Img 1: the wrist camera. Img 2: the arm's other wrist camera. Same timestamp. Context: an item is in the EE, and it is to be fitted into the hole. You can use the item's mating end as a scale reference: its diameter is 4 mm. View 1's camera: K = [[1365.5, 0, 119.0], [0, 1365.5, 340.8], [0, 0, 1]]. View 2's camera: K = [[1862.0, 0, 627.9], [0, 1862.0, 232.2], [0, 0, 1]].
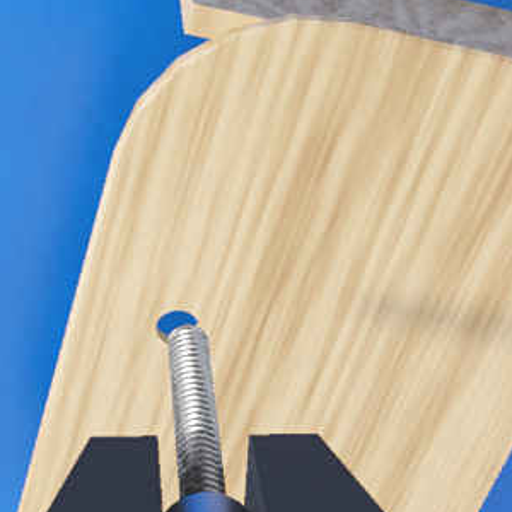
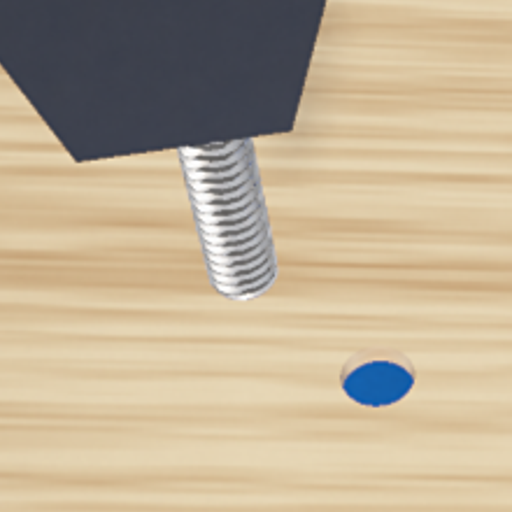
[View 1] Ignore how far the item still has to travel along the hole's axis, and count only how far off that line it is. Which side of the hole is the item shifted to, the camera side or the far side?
The camera side, 7.0 mm.

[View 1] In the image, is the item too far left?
No

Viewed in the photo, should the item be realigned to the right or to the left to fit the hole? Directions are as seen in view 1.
Left

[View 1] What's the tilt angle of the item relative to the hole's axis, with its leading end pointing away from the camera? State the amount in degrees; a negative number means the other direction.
2

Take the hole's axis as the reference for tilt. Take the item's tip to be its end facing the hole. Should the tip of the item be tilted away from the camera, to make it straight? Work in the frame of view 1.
No
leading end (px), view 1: (187, 340)
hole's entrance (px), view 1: (177, 328)
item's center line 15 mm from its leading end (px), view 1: (197, 440)
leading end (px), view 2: (244, 275)
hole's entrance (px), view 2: (377, 375)
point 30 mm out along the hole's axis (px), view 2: (349, 27)
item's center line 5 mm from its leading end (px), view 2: (231, 218)
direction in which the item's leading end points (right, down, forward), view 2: [-0.02, 0.63, 0.77]
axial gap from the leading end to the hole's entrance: 11.5 mm
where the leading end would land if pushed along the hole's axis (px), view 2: (263, 391)
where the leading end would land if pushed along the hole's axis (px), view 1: (181, 273)

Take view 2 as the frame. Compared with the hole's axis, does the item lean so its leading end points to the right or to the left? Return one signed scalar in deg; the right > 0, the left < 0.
2
